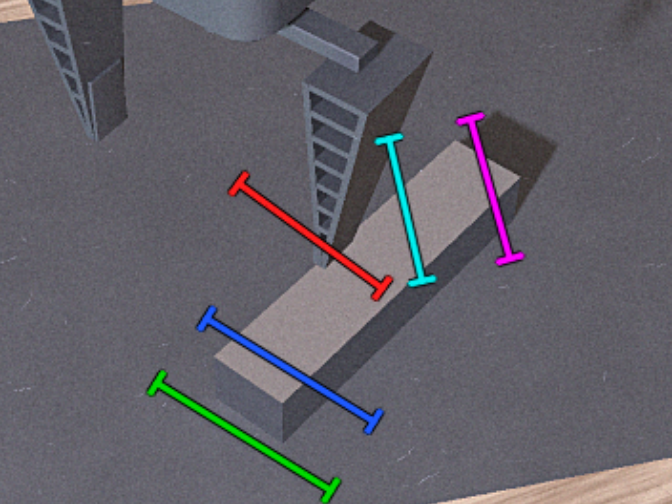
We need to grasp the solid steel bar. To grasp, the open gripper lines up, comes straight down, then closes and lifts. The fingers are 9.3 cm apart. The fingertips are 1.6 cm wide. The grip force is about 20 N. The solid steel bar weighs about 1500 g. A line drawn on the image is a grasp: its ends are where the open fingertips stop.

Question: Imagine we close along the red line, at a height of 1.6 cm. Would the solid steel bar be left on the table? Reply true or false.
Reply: true
